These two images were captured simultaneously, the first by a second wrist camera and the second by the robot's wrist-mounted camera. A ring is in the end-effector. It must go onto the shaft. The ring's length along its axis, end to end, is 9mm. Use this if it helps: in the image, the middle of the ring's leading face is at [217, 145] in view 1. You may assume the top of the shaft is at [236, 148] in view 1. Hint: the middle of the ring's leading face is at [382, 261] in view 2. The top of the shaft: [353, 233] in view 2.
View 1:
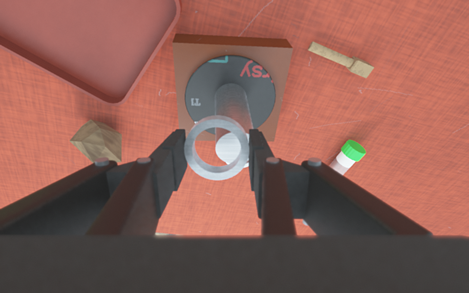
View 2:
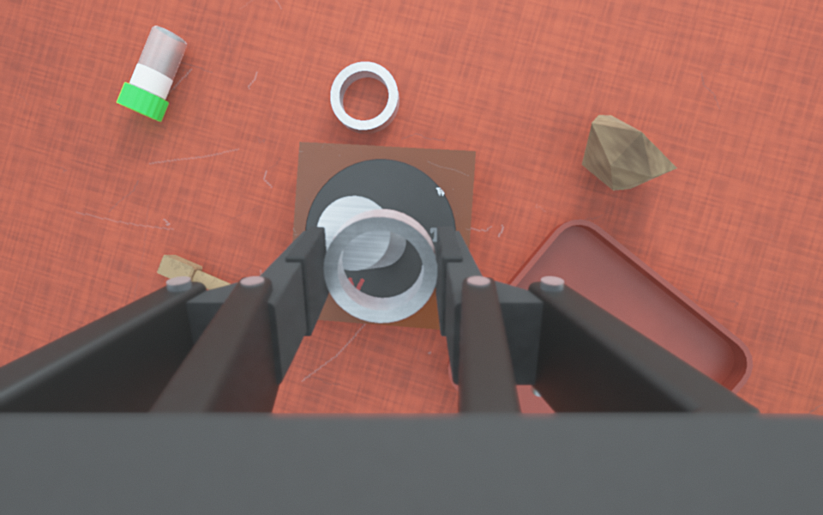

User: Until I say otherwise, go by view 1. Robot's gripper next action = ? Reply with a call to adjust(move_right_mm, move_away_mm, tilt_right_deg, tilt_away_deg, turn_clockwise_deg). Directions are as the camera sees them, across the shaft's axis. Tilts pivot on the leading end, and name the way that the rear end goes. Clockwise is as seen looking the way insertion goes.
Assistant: adjust(10.5, 9.7, 3, 20, 0)
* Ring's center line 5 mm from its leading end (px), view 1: [217, 148]
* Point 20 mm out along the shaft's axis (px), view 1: [239, 172]
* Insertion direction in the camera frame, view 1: [-0.07, -0.62, 0.78]
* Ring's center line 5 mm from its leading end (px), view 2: [381, 266]
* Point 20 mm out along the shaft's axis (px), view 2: [339, 229]
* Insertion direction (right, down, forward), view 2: [0.07, 0.01, 1.00]
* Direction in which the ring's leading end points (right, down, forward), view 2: [0.00, -0.33, 0.94]
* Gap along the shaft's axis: 7.5 mm
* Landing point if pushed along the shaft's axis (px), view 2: [385, 261]
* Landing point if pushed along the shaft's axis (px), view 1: [217, 136]
